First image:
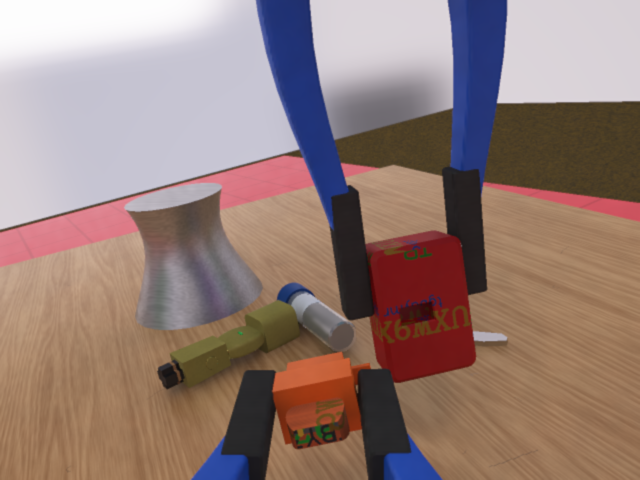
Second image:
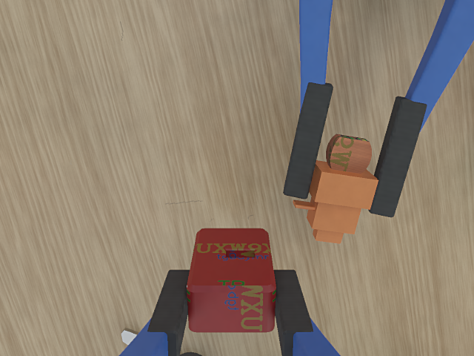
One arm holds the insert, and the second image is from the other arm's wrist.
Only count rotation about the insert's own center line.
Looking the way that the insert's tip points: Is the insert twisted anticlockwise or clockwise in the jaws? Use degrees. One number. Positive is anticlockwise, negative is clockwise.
12

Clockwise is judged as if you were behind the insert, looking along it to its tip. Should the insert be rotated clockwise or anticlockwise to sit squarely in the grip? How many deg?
Clockwise, 12 degrees

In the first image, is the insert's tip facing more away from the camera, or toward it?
Away

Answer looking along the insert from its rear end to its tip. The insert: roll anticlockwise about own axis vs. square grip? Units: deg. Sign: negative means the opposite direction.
12

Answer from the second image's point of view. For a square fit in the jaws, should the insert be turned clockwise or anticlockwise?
Clockwise
